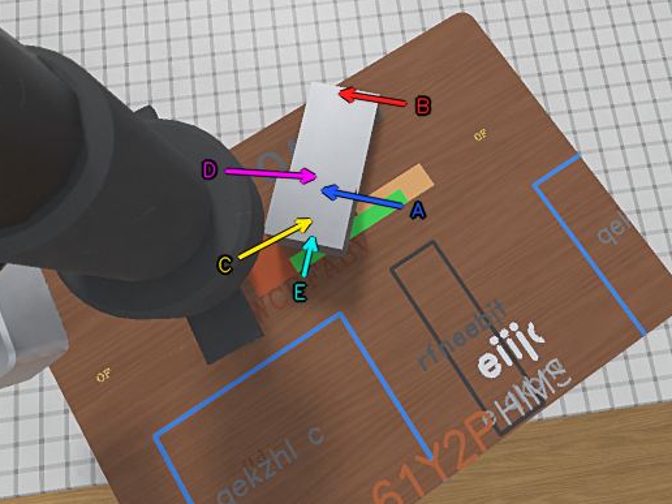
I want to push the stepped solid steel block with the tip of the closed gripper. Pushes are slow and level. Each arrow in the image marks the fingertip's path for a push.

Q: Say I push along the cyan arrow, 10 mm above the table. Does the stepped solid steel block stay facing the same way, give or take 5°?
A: Yes
